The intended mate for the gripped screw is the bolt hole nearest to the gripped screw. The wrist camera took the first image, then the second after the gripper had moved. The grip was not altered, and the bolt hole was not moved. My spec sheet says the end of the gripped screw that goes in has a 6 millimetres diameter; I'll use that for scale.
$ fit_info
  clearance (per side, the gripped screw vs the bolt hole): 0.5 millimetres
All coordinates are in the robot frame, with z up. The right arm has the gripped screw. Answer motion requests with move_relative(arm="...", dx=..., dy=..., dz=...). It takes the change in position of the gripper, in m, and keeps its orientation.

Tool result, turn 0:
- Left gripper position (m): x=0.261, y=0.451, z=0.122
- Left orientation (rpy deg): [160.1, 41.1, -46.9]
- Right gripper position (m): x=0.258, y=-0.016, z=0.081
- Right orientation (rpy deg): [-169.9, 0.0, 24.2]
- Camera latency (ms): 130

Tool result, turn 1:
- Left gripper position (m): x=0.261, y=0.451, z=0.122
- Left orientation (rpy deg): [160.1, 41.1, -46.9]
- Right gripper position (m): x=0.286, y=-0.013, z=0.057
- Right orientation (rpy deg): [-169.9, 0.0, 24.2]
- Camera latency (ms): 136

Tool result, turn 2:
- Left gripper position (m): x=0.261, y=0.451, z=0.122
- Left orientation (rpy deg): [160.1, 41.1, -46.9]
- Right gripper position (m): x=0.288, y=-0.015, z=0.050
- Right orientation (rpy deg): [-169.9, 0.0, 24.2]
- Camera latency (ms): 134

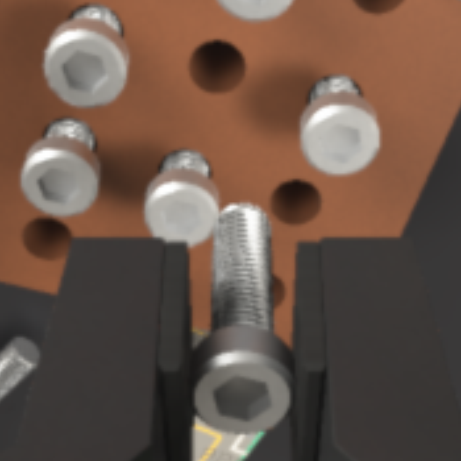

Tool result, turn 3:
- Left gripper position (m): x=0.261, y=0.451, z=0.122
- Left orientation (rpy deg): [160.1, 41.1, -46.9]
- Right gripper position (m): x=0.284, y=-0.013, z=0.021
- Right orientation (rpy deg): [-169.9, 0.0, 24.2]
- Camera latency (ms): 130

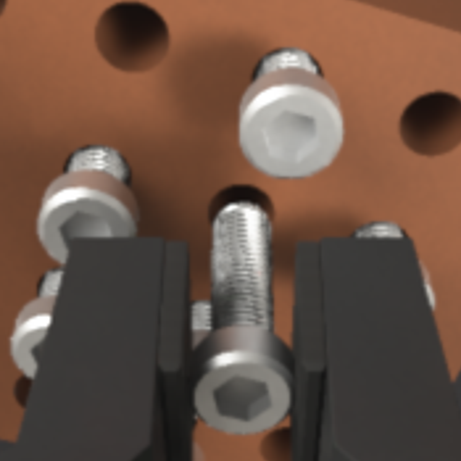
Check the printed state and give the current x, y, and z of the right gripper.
x=0.284, y=-0.013, z=0.021
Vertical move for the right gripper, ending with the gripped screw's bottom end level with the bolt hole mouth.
move_relative(arm="right", dx=0.000, dy=0.000, dz=-0.003)
